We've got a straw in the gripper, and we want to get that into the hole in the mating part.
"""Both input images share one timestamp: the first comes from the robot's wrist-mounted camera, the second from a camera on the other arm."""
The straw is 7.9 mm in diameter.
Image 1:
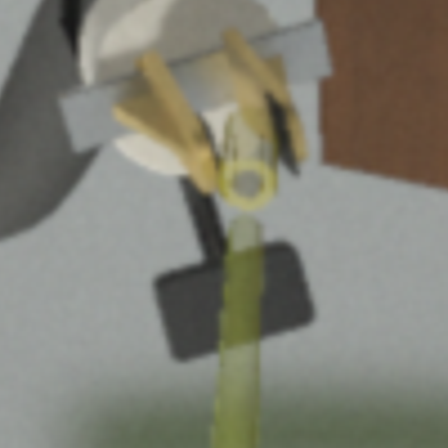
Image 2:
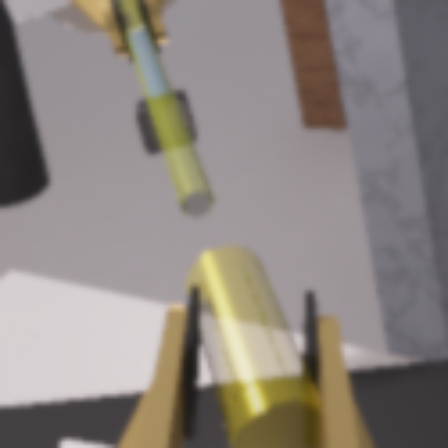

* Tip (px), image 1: (245, 228)
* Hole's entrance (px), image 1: (247, 184)
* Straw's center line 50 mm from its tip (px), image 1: (239, 355)
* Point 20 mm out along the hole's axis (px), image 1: (246, 220)
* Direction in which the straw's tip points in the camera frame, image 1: [0.09, -0.31, 0.95]
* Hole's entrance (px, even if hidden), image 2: (224, 276)
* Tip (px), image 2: (198, 203)
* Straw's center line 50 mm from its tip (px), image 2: (160, 96)
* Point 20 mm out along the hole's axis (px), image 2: (201, 214)
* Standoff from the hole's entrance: 23.8 mm
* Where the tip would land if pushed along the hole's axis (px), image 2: (224, 276)
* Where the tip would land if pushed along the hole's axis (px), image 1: (247, 184)

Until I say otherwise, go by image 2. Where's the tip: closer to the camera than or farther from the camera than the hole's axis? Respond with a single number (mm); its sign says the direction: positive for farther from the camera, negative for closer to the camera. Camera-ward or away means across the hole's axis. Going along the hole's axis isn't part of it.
0.0
